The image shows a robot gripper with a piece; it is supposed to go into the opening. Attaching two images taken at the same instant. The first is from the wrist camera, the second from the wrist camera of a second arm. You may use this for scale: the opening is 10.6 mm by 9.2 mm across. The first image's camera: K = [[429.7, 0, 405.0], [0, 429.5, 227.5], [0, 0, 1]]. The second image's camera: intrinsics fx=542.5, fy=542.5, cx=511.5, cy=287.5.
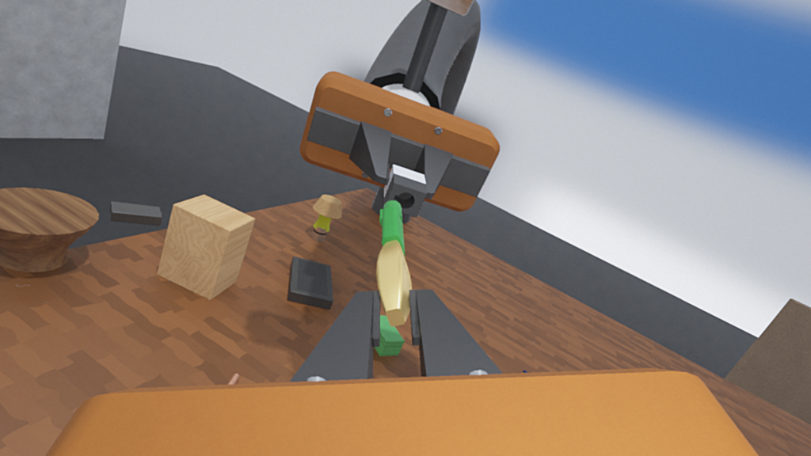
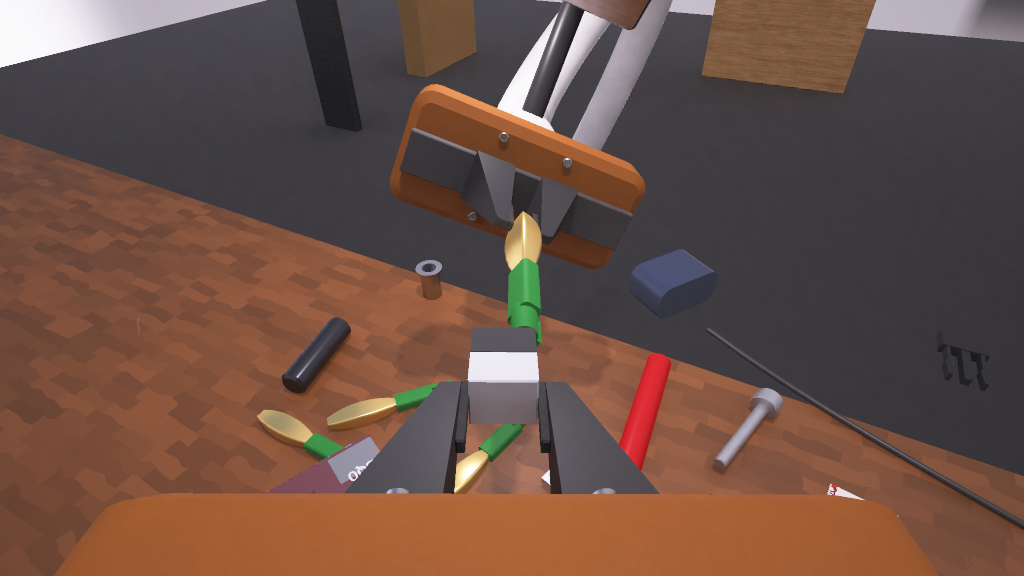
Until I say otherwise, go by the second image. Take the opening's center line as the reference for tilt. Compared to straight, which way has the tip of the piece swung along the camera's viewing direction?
Away from the camera
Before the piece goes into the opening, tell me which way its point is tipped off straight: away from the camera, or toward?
Away
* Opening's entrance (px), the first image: [405, 200]
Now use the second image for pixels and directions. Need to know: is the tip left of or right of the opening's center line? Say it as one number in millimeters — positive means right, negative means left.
6
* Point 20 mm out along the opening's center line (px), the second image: [503, 310]
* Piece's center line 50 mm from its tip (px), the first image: [393, 262]
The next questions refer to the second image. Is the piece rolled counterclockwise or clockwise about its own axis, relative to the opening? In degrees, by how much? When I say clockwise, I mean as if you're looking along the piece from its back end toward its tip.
Counterclockwise, 36 degrees
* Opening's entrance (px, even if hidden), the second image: [503, 347]
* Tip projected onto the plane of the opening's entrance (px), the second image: [525, 353]
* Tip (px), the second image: [524, 336]
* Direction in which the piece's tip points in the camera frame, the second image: [-0.01, 0.55, -0.84]
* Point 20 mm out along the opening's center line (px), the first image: [407, 219]
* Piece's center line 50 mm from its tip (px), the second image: [523, 257]
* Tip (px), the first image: [392, 208]
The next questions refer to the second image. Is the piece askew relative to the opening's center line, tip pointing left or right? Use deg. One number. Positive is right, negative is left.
-1
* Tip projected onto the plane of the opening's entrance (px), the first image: [392, 200]
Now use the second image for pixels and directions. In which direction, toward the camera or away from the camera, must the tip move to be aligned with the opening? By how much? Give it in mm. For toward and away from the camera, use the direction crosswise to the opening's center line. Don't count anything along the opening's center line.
Toward, 2 mm
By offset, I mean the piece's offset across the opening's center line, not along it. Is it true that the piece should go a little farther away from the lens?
No
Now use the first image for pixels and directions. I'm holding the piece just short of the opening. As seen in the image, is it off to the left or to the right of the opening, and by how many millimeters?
To the left, 7 mm
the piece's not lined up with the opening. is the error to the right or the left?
to the left
